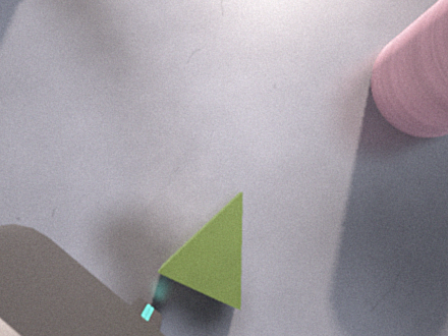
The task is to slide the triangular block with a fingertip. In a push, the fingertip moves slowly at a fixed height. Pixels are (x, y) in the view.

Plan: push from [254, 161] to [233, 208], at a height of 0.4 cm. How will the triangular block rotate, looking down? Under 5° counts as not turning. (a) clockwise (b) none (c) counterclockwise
b
